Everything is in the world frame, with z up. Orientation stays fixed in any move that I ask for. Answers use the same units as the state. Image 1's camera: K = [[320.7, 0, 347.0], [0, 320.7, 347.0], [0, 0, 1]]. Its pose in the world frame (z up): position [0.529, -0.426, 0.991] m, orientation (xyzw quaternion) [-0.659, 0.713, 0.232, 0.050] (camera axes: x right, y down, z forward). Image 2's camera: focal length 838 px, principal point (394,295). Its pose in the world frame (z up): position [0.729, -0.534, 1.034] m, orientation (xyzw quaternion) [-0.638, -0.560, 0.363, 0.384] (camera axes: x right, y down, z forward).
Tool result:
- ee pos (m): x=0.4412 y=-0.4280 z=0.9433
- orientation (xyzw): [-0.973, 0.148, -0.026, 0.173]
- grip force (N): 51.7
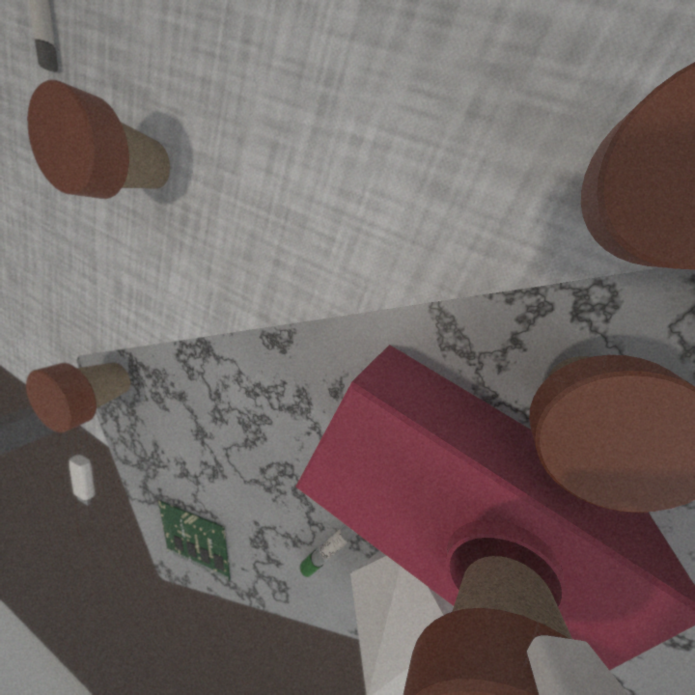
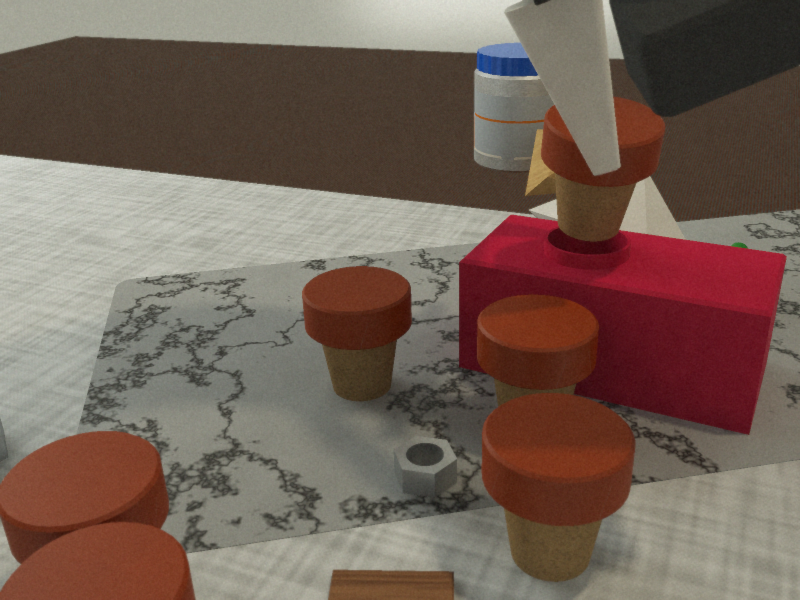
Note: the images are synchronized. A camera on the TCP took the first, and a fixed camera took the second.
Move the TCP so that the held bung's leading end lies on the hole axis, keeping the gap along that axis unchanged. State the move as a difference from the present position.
x=-0.0024 y=0.0008 z=0.0000
